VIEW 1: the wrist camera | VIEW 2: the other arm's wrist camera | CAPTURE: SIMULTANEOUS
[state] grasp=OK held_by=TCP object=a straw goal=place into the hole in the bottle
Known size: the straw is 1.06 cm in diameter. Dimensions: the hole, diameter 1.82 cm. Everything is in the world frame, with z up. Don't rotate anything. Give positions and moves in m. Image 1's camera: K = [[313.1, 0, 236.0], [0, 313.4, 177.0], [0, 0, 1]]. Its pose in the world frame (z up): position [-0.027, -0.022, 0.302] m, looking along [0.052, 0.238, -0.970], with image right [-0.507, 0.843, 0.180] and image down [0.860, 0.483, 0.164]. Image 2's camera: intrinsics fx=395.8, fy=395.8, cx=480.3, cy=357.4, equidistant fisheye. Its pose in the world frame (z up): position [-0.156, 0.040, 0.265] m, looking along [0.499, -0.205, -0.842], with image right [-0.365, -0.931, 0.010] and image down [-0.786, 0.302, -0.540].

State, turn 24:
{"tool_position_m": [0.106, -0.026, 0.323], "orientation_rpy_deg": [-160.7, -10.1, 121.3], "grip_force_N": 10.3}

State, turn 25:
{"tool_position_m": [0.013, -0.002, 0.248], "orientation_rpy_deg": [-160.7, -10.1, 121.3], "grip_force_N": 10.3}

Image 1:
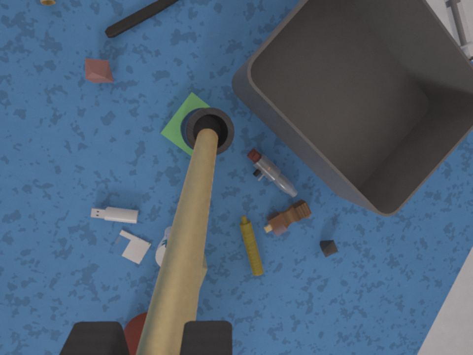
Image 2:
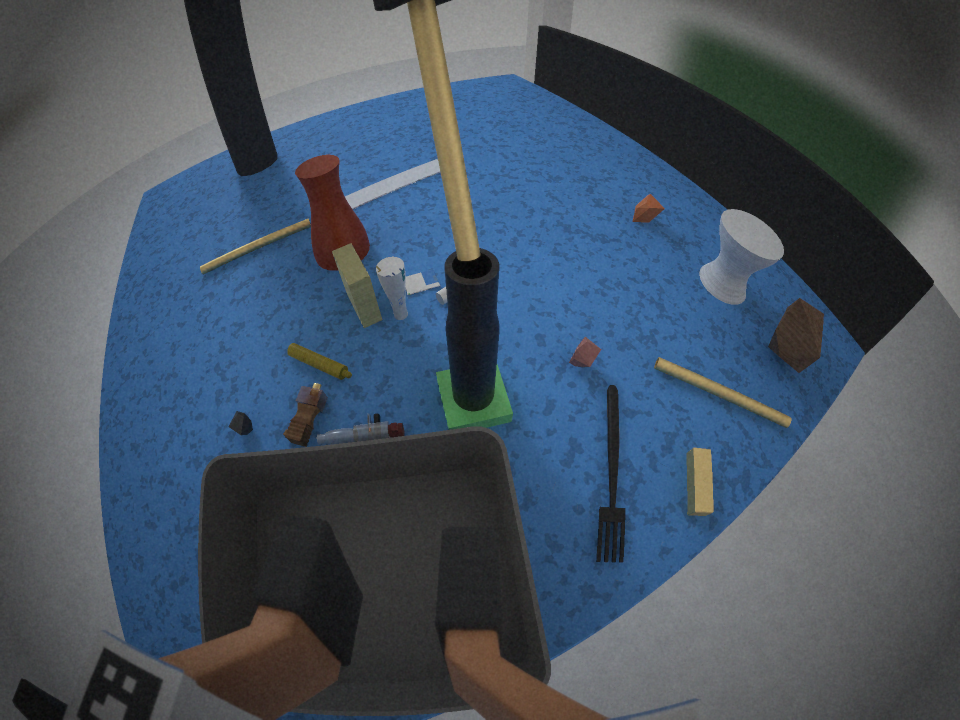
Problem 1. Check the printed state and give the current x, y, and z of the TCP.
[0.013, -0.002, 0.248]

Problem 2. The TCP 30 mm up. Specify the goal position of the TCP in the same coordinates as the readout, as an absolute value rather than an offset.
[0.013, -0.002, 0.278]
